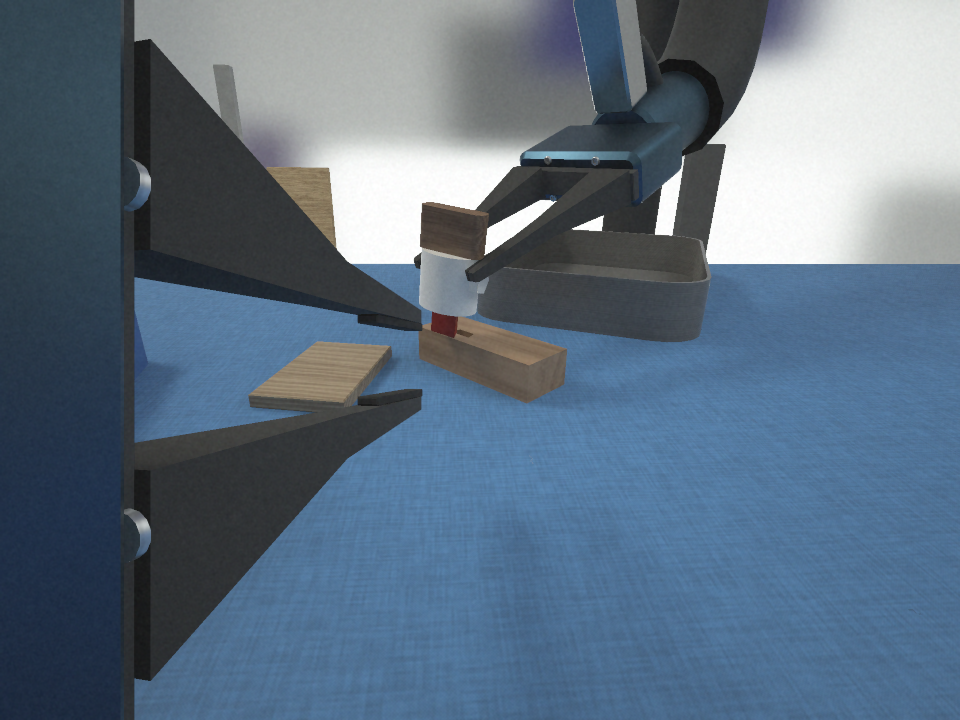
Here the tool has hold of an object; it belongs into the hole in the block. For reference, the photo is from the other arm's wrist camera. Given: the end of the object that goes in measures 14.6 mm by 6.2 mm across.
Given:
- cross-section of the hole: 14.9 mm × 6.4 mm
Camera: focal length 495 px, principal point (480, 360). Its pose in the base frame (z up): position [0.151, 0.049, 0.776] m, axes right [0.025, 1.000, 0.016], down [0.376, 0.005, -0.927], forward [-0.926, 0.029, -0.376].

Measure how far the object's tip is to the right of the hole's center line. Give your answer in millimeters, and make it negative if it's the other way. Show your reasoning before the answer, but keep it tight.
Tip at (445, 332), hole at (463, 333)
Gap along the axis ≈ 3.0 mm
Pushed straight in, it lands at (445, 338)
Its miss has a component of 17.7 px left
Scale that way ≈ 1.83 px/mm
Offset = 17.7 / 1.83 = 9.7 mm
So: -9.7
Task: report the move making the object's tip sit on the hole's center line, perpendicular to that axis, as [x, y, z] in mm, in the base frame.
[-8.6, 9.5, 0.0]
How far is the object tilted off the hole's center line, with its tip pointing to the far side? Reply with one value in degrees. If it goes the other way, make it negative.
5
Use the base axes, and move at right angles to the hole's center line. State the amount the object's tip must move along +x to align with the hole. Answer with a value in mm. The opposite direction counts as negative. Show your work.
Move right ≈ 9.7 mm, along [-0.02, 1.00, 0.00]
Move to the far side ≈ 8.3 mm, along [-1.00, -0.02, 0.00]
x: 9.7 × -0.02 + 8.3 × -1.0 = -8.5 mm
So: -8.5
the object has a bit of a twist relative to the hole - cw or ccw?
ccw
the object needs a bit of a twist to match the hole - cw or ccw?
cw
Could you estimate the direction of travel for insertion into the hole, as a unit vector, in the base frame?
[0.00, 0.00, -1.00]
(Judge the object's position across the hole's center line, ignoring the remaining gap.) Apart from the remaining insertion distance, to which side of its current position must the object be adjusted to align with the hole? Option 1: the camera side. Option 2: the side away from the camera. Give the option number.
2
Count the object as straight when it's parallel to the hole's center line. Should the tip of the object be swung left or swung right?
It should be swung right.
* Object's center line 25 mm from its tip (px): (448, 288)
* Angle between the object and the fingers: 70°
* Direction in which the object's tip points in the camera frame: [-0.10, 0.89, 0.45]
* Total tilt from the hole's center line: 7°
